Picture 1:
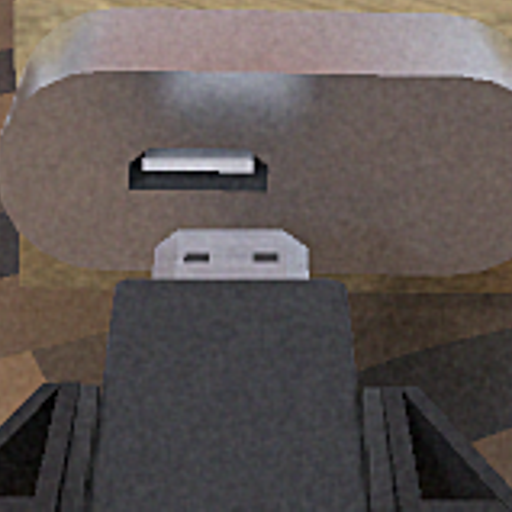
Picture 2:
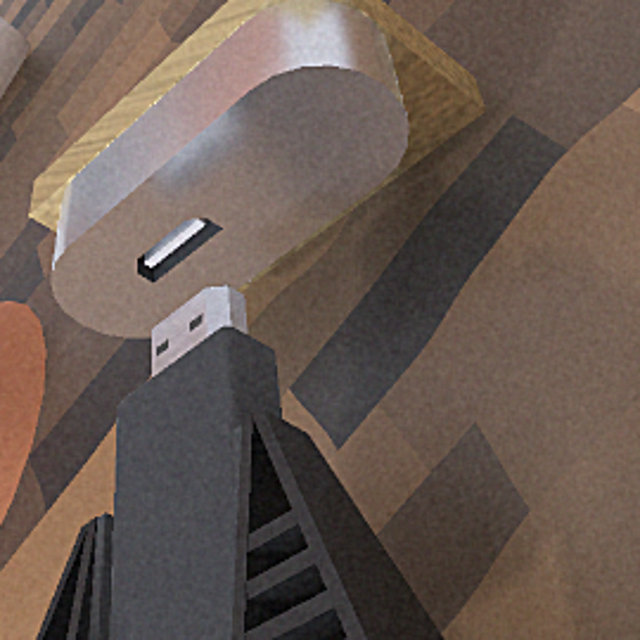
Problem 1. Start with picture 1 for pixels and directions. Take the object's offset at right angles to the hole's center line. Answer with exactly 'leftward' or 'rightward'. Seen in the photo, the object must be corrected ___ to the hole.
leftward
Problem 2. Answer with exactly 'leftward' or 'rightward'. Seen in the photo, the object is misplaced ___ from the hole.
rightward
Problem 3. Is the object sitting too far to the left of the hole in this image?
No
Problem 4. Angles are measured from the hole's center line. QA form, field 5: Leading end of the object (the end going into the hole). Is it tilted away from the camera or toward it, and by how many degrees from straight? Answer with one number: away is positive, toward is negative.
-2°
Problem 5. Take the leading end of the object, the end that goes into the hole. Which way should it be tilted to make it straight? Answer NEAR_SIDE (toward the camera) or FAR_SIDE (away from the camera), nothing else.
FAR_SIDE
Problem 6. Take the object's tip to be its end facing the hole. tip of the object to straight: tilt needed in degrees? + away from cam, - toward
+2°
